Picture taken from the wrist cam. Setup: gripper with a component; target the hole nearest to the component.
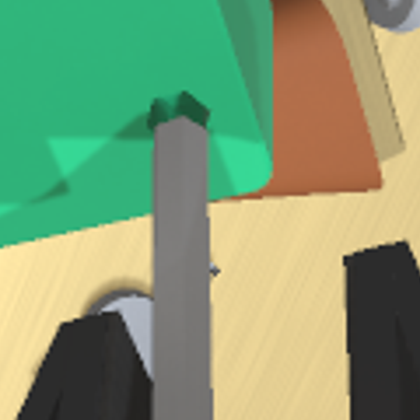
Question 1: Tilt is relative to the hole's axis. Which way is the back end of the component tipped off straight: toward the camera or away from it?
The back end is tipped away from the camera.
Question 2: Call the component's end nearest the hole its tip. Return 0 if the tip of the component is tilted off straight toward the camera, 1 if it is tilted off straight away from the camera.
0
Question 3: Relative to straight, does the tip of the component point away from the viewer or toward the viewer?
toward
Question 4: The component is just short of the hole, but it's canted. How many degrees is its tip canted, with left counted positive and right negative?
+3°
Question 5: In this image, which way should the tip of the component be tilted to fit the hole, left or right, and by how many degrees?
Right, 3 degrees
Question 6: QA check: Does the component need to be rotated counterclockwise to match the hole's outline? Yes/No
No
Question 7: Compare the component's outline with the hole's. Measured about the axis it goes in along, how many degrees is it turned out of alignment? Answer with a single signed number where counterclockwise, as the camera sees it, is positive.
+8 degrees
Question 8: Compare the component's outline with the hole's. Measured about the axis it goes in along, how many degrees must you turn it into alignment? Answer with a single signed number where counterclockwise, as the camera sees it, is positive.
-8 degrees
